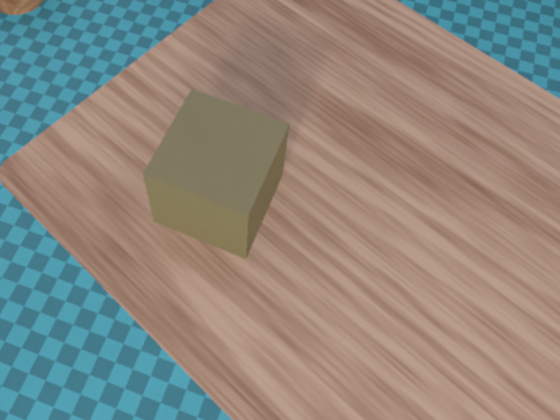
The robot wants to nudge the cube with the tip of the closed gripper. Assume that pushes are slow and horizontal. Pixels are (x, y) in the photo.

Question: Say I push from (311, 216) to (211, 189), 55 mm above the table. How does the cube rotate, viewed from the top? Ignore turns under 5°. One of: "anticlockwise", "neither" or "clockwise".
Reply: clockwise
